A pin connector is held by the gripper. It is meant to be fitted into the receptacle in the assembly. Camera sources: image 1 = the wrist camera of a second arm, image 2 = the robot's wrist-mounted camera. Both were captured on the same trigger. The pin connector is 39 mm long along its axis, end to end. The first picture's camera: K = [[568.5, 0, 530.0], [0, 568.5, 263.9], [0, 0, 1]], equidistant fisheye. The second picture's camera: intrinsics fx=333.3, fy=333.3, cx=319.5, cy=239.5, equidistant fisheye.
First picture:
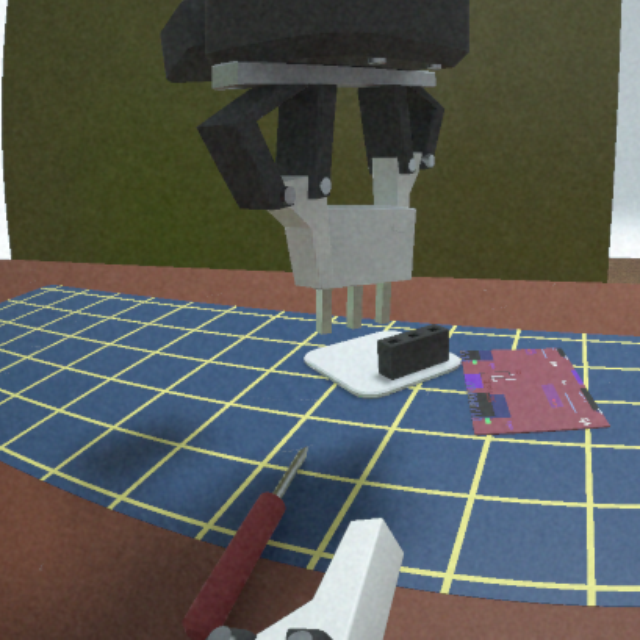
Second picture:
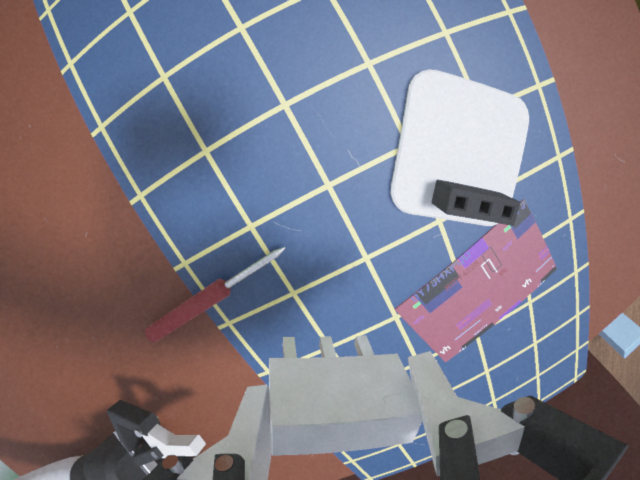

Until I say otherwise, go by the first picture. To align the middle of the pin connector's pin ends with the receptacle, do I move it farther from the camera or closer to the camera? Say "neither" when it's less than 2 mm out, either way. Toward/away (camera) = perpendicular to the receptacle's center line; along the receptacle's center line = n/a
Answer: farther
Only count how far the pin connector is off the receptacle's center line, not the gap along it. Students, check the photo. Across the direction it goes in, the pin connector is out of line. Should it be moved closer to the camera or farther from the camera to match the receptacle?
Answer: Farther
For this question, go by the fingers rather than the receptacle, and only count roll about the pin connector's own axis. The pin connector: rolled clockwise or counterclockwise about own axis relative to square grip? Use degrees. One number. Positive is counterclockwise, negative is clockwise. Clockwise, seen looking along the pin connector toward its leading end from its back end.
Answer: -20.8
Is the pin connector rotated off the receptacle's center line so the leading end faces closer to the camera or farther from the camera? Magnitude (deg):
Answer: closer, 3.5 degrees
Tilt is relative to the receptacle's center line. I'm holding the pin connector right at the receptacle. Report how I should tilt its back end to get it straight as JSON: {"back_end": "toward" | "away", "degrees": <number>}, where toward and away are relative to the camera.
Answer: {"back_end": "toward", "degrees": 3.5}
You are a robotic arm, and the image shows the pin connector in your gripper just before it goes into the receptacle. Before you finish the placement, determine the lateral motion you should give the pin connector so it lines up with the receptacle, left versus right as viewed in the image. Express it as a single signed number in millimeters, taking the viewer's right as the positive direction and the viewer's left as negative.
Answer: +23 mm
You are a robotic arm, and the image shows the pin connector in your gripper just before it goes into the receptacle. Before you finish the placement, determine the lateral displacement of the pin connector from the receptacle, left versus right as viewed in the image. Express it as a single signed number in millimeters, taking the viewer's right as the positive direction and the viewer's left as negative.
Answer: -23 mm
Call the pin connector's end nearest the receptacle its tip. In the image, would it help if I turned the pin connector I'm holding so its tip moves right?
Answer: Yes
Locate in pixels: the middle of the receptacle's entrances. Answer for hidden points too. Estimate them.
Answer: x=413, y=334
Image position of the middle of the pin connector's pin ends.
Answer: x=354, y=327
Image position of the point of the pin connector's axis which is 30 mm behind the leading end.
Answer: x=357, y=235
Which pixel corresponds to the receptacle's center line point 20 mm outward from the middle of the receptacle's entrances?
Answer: x=412, y=293
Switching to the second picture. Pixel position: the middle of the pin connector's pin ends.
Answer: x=325, y=340
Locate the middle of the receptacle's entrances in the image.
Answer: x=485, y=207
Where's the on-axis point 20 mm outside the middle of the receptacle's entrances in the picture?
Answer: x=511, y=223
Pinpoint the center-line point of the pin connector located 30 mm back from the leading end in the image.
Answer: x=342, y=410
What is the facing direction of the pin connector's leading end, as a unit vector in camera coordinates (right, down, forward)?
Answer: [-0.14, -0.36, 0.92]
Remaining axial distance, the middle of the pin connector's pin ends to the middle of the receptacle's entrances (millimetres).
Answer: 30 mm
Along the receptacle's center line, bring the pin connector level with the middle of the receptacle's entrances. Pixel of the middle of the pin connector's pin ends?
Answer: x=320, y=294
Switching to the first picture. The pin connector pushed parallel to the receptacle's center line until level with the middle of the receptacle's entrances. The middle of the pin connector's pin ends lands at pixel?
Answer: x=359, y=409
